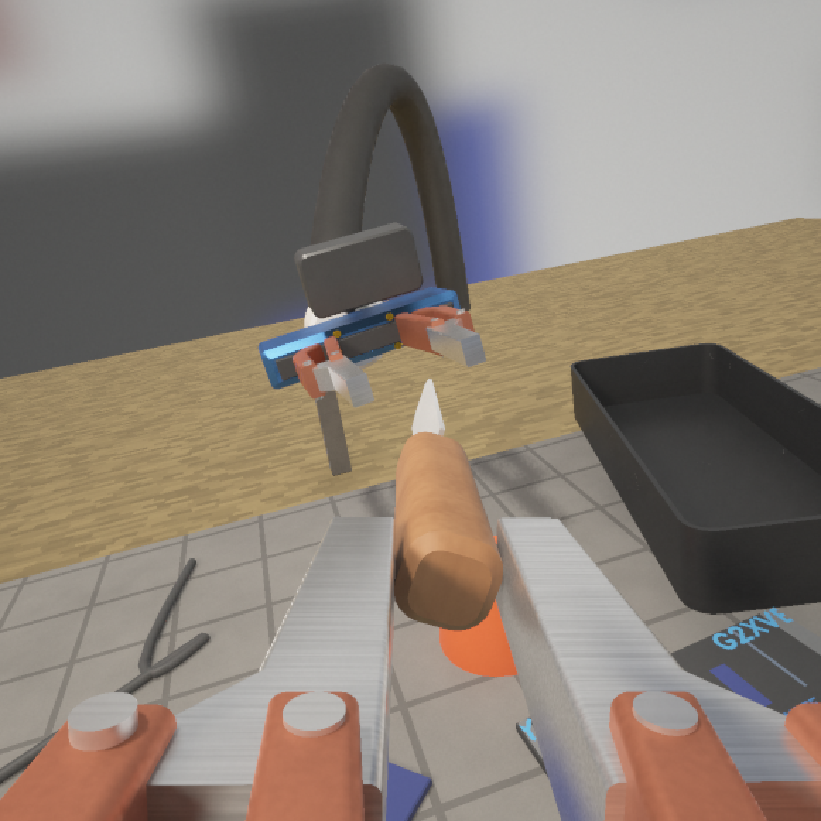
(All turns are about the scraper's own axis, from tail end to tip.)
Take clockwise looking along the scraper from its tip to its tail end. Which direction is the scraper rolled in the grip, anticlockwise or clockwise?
Anticlockwise
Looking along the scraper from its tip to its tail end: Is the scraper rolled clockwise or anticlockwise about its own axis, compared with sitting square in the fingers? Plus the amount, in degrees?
Anticlockwise, 17.5 deg
